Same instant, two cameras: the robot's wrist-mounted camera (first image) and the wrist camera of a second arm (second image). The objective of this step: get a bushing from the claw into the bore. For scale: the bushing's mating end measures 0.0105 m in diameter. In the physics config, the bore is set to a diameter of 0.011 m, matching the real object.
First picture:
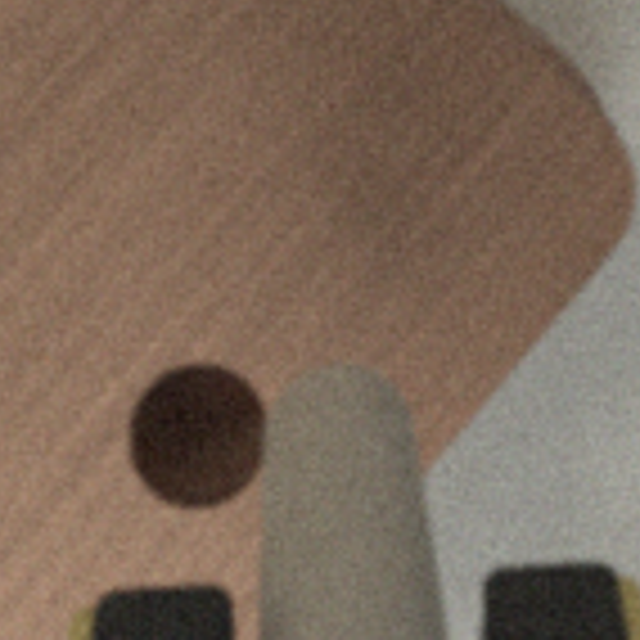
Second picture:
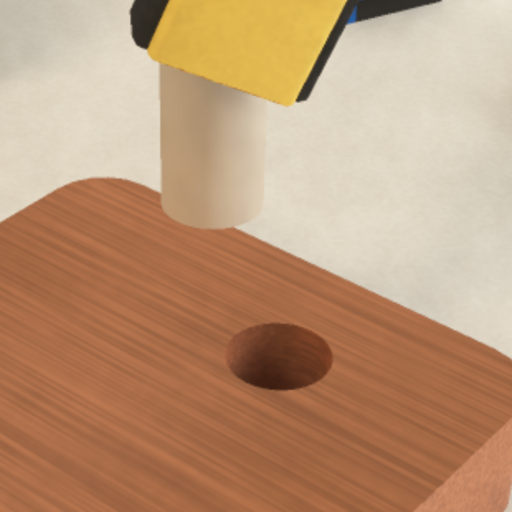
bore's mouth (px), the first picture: (198, 436)
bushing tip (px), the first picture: (339, 441)
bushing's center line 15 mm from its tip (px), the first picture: (350, 604)
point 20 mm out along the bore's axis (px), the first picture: (164, 639)
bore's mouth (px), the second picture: (278, 355)
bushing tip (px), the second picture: (212, 202)
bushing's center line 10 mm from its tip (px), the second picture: (213, 114)
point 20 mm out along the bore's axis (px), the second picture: (287, 188)
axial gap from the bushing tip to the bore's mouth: 12 mm
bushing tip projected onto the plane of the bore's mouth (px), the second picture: (210, 293)
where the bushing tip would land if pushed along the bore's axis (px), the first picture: (338, 348)

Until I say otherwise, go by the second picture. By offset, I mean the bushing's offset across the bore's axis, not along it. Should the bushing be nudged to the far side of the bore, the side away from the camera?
No

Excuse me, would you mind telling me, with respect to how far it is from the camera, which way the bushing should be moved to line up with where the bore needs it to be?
Nearer the camera

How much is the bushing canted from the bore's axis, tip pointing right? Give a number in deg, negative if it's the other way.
0.5
